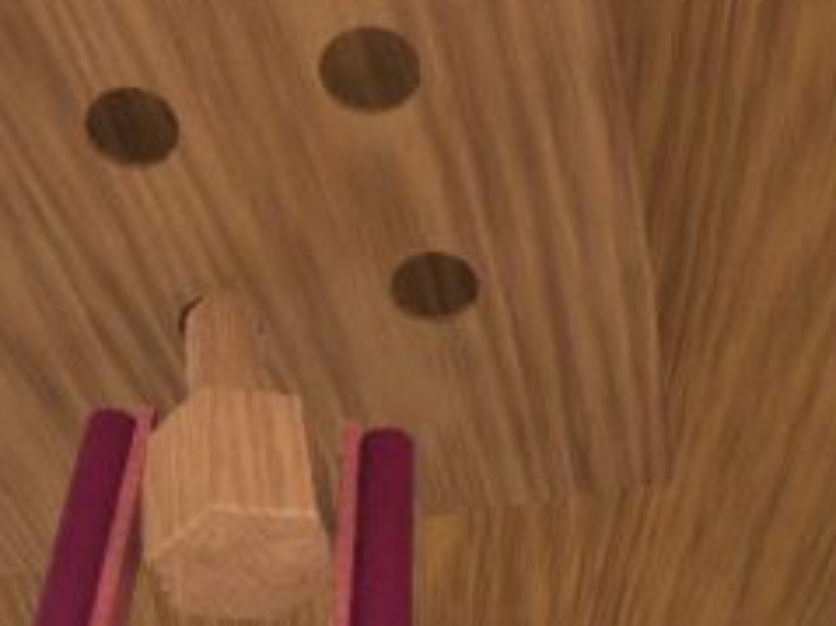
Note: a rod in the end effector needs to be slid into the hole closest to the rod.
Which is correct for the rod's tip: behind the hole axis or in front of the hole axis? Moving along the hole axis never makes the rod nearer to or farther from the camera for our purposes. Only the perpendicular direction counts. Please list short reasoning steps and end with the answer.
Tip at (219, 296), hole at (220, 328)
Gap along the axis ≈ 1.5 mm
Pushed straight in, it lands at (221, 290)
Its miss has a component of 38.3 px toward the viewer
Scale that way ≈ 5.54 px/mm
Offset = 38.3 / 5.54 = 6.9 mm
Answer: in front

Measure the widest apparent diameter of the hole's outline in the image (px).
86

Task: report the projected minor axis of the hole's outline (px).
65

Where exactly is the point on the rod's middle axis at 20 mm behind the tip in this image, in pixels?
(229, 399)

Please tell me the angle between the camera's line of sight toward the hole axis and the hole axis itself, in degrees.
40

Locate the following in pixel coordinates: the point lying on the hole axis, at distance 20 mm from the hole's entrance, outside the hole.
(202, 427)
